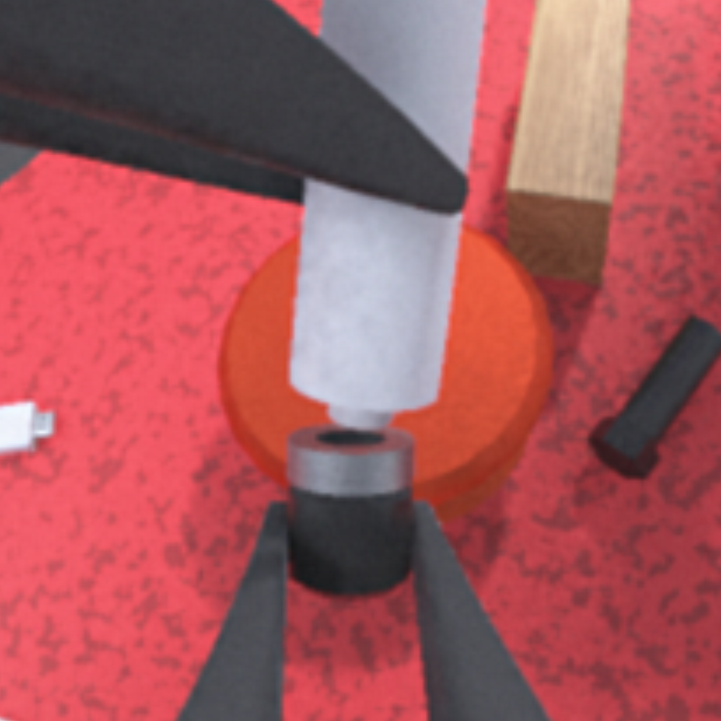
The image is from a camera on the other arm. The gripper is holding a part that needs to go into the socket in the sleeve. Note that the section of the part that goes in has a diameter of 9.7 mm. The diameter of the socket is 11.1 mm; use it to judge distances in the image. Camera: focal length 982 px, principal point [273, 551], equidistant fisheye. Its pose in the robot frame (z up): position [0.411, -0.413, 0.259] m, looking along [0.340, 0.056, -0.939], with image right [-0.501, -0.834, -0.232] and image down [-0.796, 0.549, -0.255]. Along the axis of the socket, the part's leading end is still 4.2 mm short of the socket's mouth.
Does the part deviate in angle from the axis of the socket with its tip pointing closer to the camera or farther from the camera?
farther

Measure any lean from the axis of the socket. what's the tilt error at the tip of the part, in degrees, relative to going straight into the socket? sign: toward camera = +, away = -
-7°

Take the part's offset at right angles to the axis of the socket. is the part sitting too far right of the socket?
yes

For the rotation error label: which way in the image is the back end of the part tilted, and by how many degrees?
Right, 6°

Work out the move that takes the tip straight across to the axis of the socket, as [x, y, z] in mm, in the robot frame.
[3.2, 0.2, -3.3]

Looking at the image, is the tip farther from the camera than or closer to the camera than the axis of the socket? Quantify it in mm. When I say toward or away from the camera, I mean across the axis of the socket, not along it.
Hard to tell from this view: somewhere between 10.0 mm closer and 0.0 mm. A closer look or another angle would help.

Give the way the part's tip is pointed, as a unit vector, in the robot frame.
[-0.50, 0.57, -0.65]

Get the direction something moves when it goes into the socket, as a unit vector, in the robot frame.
[-0.63, 0.52, -0.57]
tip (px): [360, 417]
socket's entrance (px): [350, 437]
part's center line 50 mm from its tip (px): [396, 79]
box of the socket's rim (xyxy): [315, 429, 386, 446]
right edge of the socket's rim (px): [386, 438]
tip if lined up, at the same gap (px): [351, 411]
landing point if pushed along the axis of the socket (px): [359, 444]
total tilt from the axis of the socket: 9°
